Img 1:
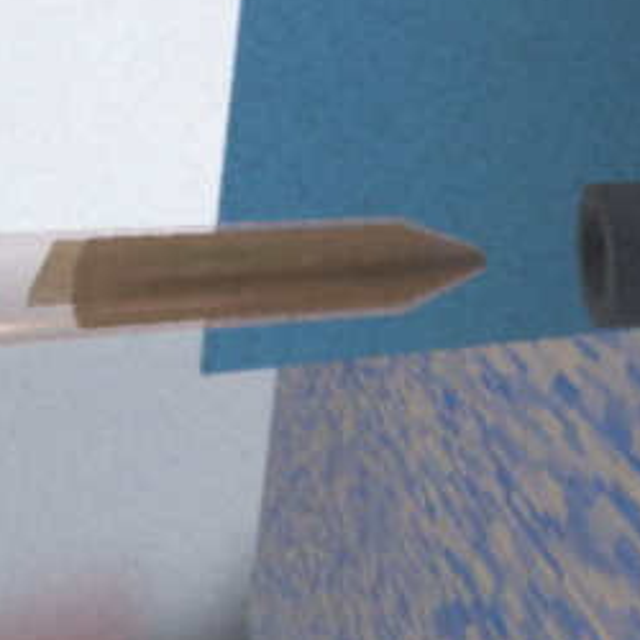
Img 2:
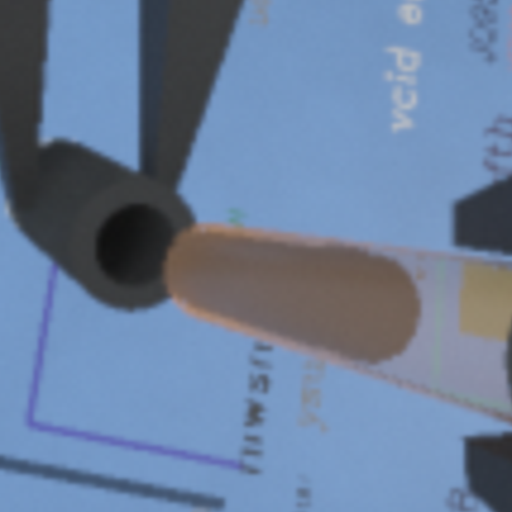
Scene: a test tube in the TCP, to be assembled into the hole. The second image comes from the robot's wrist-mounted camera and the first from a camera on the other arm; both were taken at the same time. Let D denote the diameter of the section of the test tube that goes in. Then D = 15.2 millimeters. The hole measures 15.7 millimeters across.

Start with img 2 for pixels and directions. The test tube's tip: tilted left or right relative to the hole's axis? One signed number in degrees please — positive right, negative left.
0
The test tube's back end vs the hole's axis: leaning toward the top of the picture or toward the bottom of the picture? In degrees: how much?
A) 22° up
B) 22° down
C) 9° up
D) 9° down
C
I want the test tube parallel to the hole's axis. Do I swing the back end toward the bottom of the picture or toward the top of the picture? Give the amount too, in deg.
9° down
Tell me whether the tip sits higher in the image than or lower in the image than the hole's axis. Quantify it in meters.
0.002 m higher
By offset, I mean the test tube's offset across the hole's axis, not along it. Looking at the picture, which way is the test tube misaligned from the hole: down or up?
Up
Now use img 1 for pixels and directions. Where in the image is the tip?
(482, 259)
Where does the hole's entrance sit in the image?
(593, 253)
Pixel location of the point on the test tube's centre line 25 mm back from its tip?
(330, 268)
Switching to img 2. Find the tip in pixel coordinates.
(177, 263)
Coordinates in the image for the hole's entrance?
(135, 245)
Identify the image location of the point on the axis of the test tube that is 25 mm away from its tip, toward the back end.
(243, 278)
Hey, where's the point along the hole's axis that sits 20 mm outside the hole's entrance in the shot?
(177, 273)
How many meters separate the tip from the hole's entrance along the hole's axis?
0.020 m
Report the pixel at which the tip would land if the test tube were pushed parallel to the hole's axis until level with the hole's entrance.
(136, 236)
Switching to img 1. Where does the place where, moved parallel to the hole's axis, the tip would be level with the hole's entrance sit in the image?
(595, 255)
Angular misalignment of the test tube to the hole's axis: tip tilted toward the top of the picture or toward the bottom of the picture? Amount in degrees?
1° up
